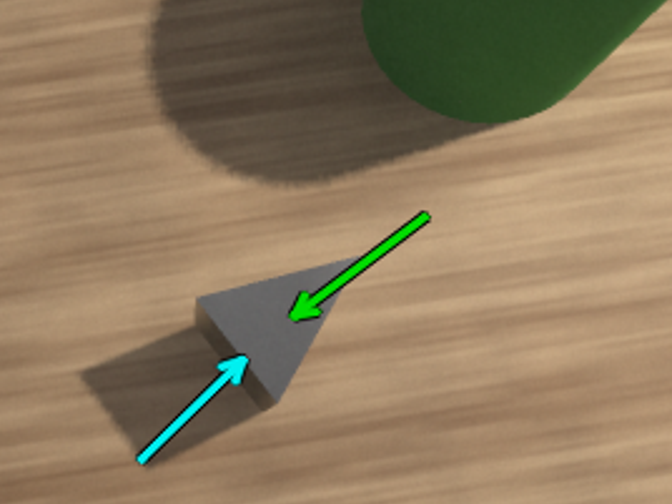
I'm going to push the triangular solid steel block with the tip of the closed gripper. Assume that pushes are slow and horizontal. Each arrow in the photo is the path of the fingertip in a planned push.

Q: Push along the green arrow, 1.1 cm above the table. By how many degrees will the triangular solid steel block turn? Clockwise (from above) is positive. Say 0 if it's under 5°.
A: 0
